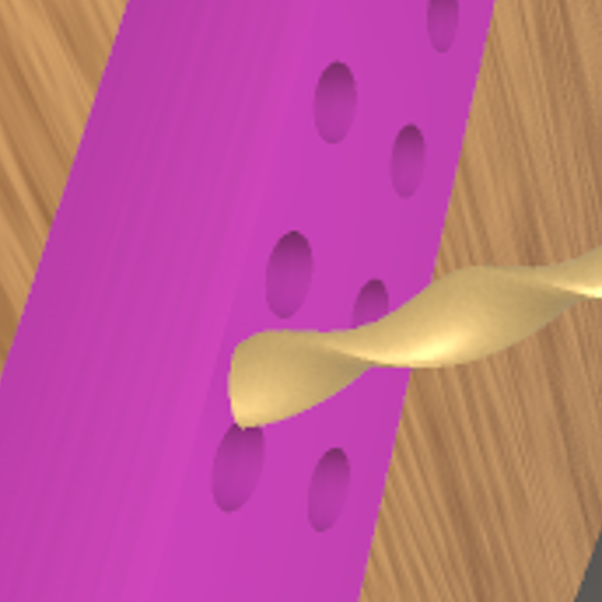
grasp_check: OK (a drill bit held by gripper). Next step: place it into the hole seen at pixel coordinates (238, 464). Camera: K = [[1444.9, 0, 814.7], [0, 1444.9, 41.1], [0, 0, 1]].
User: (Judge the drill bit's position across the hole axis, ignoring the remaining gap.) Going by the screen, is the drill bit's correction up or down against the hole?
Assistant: The correction is down on the screen.
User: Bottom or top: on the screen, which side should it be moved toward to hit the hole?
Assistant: bottom
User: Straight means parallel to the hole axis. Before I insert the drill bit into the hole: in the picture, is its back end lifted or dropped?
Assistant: Lifted
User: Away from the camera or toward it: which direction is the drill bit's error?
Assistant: Toward the camera.
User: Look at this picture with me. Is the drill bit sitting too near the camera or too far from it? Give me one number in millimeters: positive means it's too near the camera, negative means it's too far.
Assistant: +8 mm
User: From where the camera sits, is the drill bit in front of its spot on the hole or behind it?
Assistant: in front
